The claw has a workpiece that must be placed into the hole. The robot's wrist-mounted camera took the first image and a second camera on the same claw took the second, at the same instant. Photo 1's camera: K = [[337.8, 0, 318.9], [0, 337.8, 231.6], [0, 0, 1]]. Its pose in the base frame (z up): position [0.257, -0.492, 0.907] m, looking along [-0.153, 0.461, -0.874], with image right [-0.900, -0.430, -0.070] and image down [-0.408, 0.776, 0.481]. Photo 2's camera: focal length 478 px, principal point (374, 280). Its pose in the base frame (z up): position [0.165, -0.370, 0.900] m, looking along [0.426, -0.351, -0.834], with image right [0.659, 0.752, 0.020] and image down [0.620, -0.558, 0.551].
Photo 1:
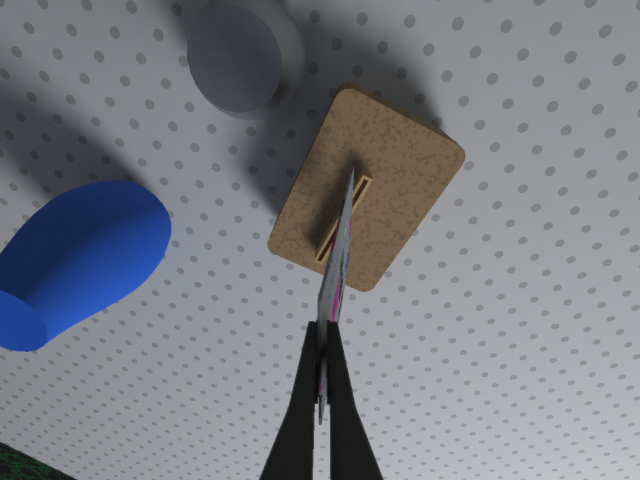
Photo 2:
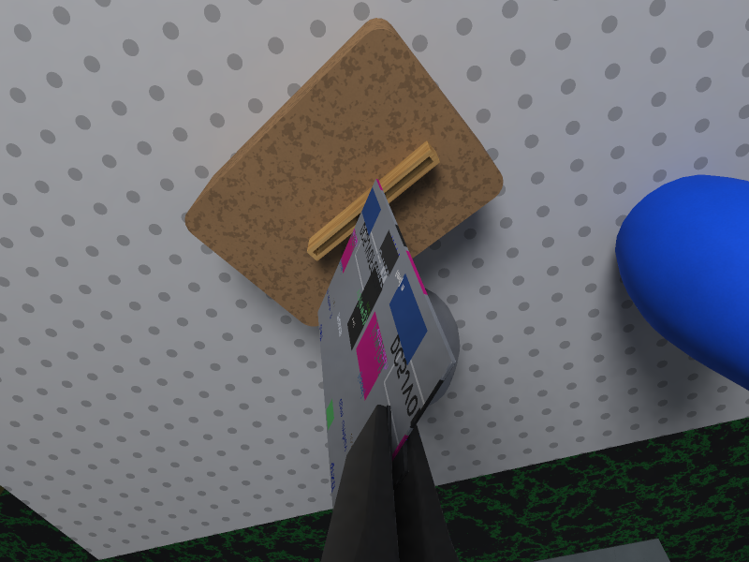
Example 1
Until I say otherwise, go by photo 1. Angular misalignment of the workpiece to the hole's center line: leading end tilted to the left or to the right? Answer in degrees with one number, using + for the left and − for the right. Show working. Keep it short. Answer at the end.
Leading end at (350, 217)
50 mm back along its center line: (336, 286)
If it were straight, that would be at (352, 280)
The difference has a component of 15.1 px to the left
At about 2.78 px/mm, that's 15.1 / 2.78 = 5.4 mm
Its tail end leans asin(5.4 / 50) = 6° that way, so its leading end points to the right
Answer: -6

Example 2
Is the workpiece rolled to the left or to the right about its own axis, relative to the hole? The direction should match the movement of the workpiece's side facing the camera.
Left

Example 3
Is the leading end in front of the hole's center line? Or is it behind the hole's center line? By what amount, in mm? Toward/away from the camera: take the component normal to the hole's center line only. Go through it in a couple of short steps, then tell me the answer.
Photo 1: leading end at (350, 217), hole at (341, 223)
Photo 2: leading end at (345, 250), hole at (369, 209)
Let g be the gap along the axis, d the offset away from photo 1's camera, and s the offset to the right in photo 1
s ≈ 4.8 mm
In photo 1 it looks -2.8 mm out along the axis: 0.46 g + 0.89 d - 0.03 s = -2.8
In photo 2 it looks 13.6 mm out along the axis: 0.42 g - 0.84 d - 0.35 s = 13.6
Solving: g = 15.0 mm, d = -10.7 mm
Answer: In front, 10.7 mm

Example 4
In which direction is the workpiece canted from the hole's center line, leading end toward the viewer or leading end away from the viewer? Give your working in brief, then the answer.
If it were straight, the workpiece would be seen about 26° from end-on
It's seen about 30° from end-on
Its tail end leans 30 - 26 = 4° away from the viewer, so its leading end points toward the viewer
Answer: Toward
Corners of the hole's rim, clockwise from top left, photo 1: (364, 178), (368, 181), (320, 261), (317, 260)
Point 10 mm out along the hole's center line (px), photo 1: (340, 232)
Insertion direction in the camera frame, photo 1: [0.07, -0.48, 0.87]
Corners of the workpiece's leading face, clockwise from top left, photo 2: (374, 182), (376, 183), (321, 309), (319, 308)
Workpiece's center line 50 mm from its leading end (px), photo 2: (364, 344)
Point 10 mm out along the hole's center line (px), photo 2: (370, 221)
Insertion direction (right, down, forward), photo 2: [-0.02, -0.55, 0.83]
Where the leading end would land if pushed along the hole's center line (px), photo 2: (347, 229)
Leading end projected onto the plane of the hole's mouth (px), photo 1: (350, 205)
